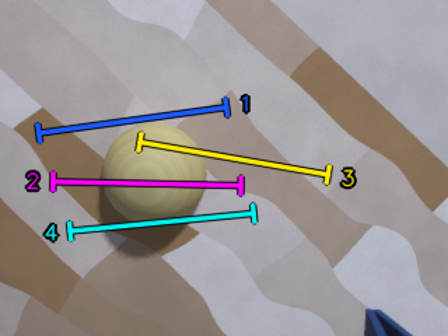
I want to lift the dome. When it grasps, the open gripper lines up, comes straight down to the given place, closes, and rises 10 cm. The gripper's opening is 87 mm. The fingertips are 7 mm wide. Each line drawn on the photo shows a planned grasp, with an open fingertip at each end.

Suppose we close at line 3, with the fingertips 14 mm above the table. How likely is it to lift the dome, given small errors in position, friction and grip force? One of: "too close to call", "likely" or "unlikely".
unlikely
